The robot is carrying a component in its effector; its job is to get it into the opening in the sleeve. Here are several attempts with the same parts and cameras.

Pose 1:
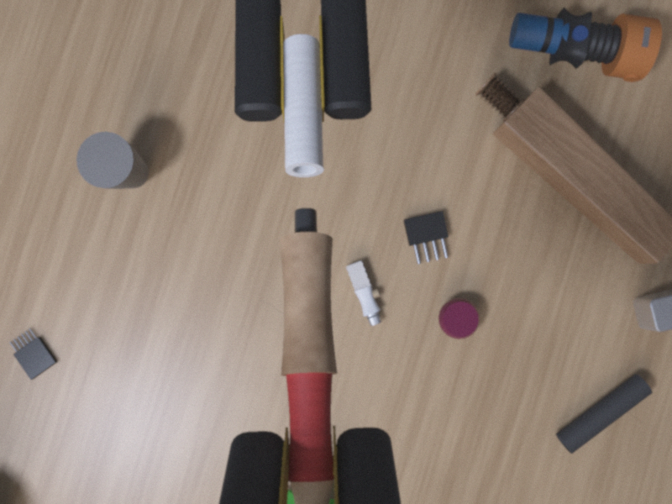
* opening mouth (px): [304, 170]
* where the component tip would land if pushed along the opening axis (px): [304, 167]

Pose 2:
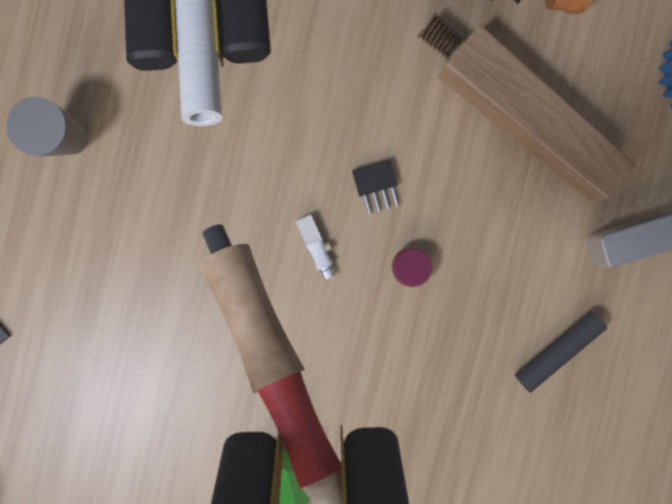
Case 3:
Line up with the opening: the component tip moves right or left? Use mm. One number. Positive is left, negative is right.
0.9
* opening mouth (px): [202, 118]
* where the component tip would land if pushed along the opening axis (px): [206, 124]

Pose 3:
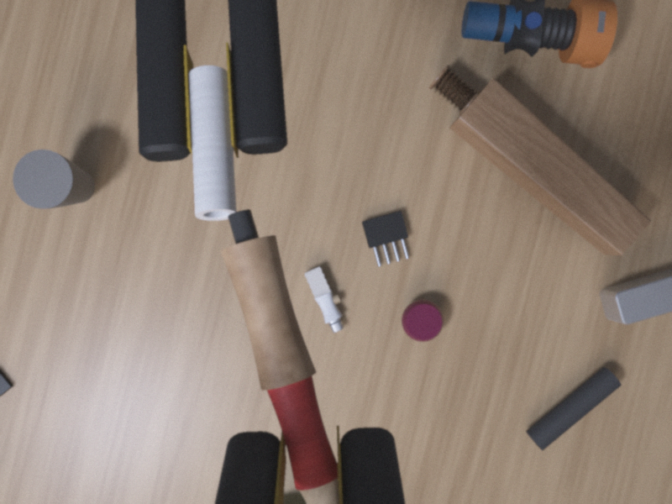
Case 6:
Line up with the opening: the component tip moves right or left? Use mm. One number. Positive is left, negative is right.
5.2
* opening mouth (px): [216, 214]
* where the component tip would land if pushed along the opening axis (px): [238, 206]

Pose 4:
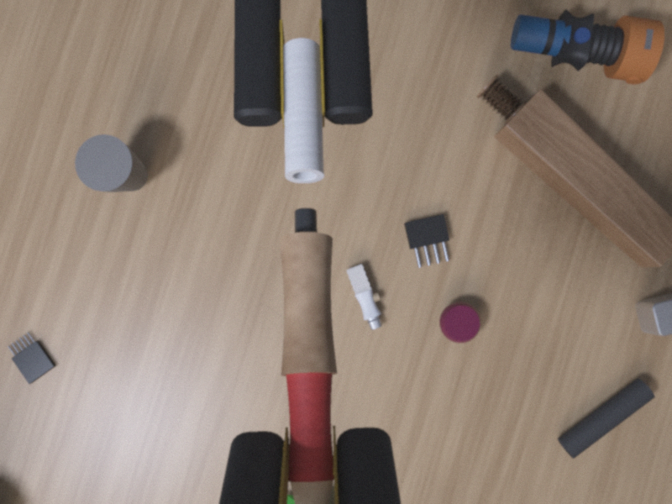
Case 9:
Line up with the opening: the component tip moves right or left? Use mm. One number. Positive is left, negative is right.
0.0
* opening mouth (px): [304, 176]
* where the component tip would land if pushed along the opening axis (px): [304, 176]

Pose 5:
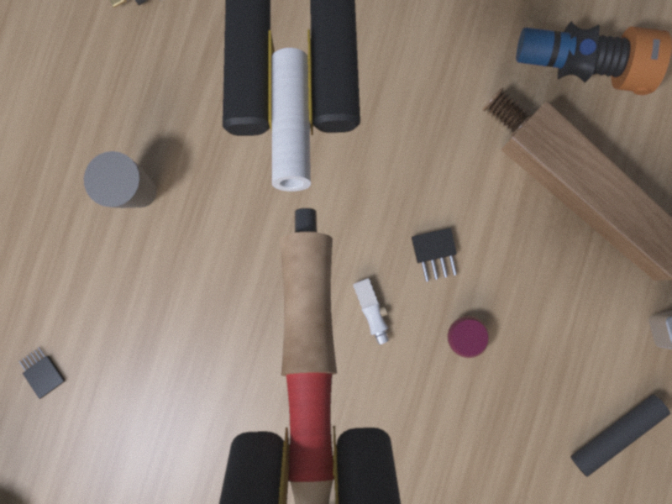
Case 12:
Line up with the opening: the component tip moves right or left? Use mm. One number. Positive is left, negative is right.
3.4
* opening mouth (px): [291, 183]
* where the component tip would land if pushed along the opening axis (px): [305, 182]

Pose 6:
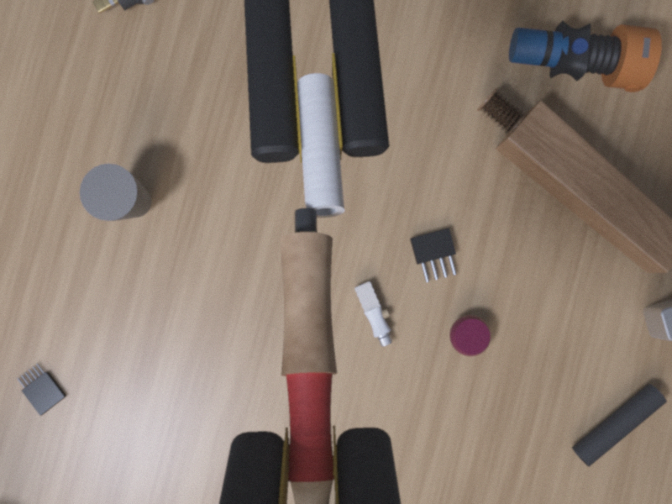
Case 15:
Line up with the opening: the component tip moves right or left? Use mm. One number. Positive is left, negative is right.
-4.9
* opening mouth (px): [325, 211]
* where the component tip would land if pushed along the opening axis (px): [305, 210]

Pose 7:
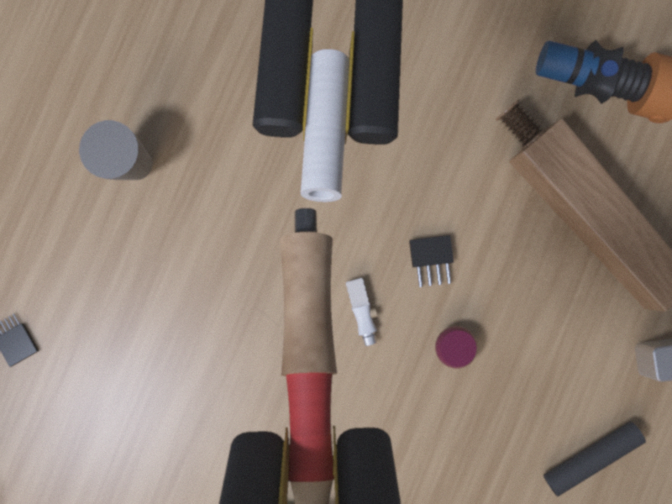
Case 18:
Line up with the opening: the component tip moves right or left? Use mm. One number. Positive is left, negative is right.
-3.5
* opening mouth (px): [321, 195]
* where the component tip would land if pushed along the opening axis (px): [306, 203]

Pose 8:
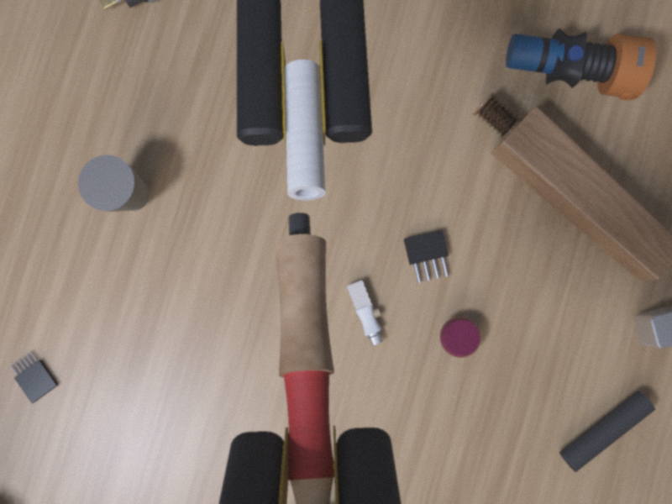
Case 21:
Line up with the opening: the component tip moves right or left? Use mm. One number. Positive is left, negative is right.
-2.1
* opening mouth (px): [306, 193]
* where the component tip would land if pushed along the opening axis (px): [298, 193]
